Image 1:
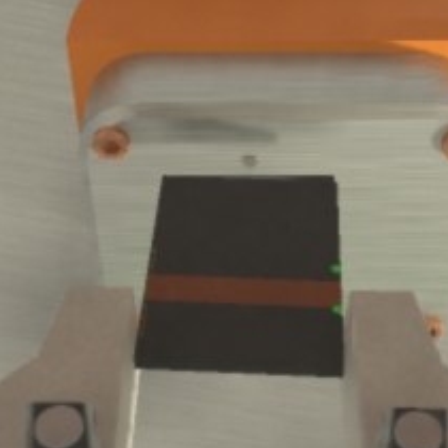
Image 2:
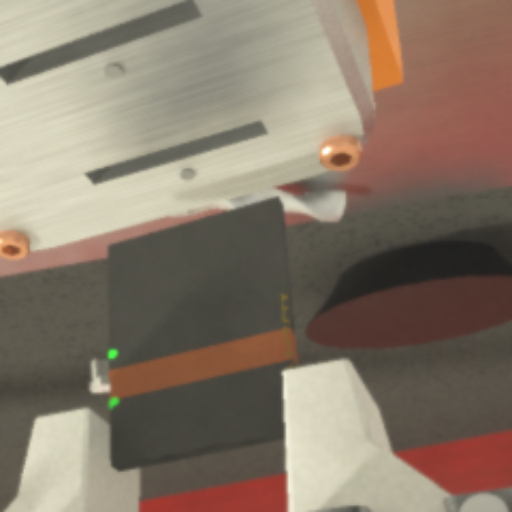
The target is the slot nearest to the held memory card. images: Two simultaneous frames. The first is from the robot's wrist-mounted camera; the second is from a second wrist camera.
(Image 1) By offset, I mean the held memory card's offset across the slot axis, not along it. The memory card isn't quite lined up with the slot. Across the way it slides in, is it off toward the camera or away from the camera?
toward
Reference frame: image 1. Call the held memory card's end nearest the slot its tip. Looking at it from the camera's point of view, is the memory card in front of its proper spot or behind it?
front
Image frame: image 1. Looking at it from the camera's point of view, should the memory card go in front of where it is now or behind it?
behind
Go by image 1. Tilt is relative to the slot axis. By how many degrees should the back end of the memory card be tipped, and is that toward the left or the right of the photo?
2°, toward the right.
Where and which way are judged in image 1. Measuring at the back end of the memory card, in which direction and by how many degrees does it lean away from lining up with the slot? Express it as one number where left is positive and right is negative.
+2°
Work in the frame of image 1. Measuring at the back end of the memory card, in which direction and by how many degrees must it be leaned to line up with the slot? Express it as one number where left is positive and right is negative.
-2°
